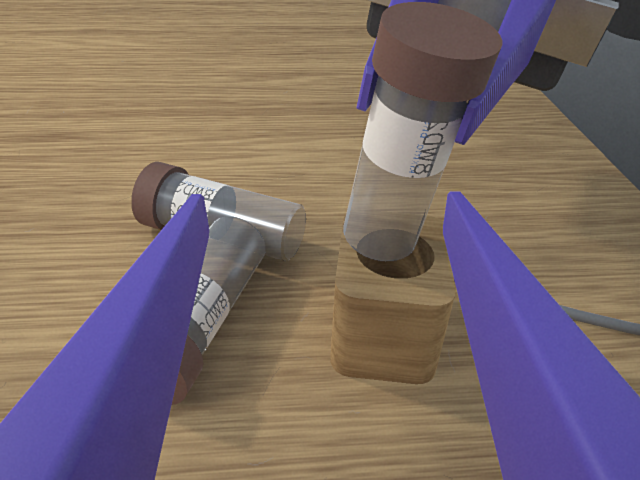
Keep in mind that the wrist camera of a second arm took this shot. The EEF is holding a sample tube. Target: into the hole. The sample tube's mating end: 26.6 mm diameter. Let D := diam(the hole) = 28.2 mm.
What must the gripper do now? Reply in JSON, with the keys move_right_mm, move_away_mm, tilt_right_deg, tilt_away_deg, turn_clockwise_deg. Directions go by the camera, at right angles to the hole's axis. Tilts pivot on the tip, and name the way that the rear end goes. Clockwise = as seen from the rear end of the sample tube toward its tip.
{"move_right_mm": 6.5, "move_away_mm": -1.2, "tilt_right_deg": -7, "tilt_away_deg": 7, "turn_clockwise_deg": 0}

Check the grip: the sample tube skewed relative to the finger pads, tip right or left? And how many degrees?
0°
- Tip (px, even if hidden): (379, 235)
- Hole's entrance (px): (395, 252)
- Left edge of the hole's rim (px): (356, 247)
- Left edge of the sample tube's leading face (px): (346, 228)
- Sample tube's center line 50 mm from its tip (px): (415, 116)
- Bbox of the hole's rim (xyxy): [356, 229, 434, 278]
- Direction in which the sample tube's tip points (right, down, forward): [-0.13, 0.69, 0.71]
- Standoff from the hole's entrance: 5.8 mm
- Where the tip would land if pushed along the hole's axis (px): (377, 248)
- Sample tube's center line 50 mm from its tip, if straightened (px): (395, 104)
